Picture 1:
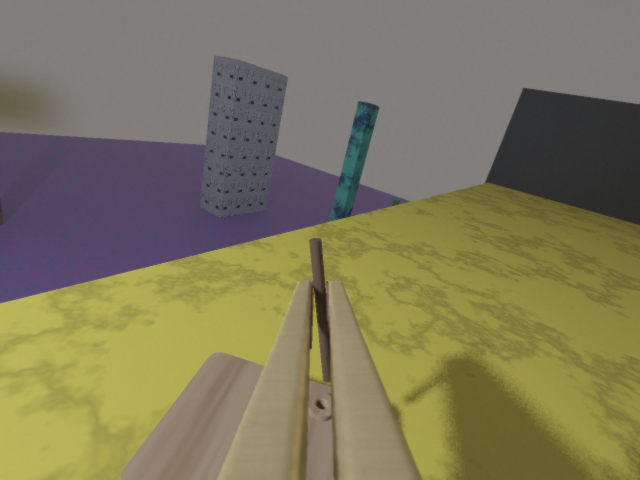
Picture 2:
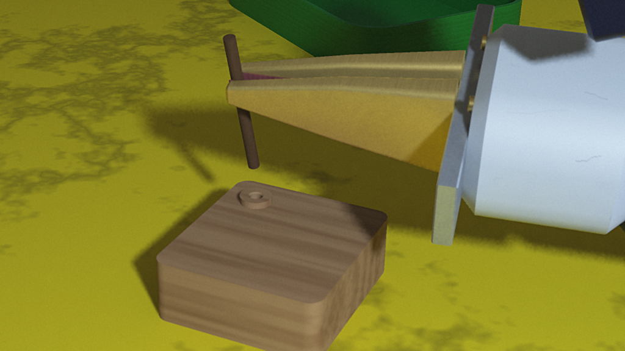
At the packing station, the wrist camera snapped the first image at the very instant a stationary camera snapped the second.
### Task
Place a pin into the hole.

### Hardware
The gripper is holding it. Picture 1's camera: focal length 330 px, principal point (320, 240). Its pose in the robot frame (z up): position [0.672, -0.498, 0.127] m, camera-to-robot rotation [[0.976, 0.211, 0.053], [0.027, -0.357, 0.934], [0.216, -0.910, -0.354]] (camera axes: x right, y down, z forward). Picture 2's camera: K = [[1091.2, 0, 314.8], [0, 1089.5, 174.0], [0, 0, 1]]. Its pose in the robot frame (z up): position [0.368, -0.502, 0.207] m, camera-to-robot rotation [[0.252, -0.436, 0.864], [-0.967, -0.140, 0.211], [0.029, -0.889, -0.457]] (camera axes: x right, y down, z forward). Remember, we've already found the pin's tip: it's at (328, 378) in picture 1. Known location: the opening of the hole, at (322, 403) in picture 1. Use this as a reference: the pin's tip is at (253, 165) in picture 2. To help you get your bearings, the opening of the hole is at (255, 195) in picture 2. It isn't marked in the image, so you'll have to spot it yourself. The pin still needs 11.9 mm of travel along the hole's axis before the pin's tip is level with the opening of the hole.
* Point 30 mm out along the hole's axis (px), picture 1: (340, 341)
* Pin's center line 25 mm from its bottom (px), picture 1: (322, 320)
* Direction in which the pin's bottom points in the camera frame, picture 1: [0.09, 0.95, 0.30]
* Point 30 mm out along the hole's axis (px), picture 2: (256, 117)
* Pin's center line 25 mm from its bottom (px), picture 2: (243, 110)
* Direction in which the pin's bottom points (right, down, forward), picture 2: [0.10, 0.72, 0.68]
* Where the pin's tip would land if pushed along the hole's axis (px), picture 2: (253, 195)
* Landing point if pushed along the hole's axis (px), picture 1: (321, 402)

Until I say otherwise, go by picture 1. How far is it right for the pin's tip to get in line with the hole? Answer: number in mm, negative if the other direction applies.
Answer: 0.4

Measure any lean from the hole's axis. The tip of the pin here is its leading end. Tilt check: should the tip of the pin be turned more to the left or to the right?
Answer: left

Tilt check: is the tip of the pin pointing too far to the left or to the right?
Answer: right

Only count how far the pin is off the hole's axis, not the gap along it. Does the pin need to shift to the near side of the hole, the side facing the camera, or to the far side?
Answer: near

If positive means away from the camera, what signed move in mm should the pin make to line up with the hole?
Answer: -0.6 mm

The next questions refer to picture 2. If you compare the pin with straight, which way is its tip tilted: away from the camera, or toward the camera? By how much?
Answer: Away from the camera, 16 degrees

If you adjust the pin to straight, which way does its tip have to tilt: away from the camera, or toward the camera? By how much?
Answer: Toward the camera, 16 degrees

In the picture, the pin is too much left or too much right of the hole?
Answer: Too much left
